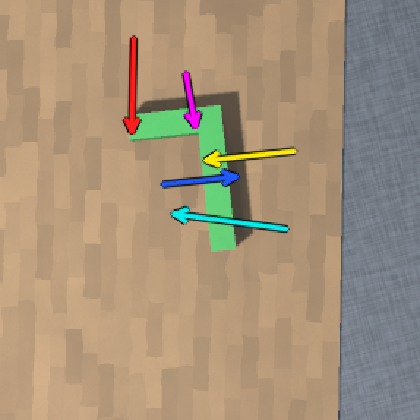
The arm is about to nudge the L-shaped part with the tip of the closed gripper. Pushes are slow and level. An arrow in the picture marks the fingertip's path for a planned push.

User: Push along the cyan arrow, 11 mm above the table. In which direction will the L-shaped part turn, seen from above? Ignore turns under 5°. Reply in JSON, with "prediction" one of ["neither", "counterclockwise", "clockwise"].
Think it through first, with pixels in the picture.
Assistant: The push goes from (286, 229) to (174, 213).
In the picture, it goes mostly left.
The center of mass is at (198, 161).
The push's line passes below the center of mass.
Pushing left, below the center of mass, turns it clockwise.
Answer: {"prediction": "clockwise"}
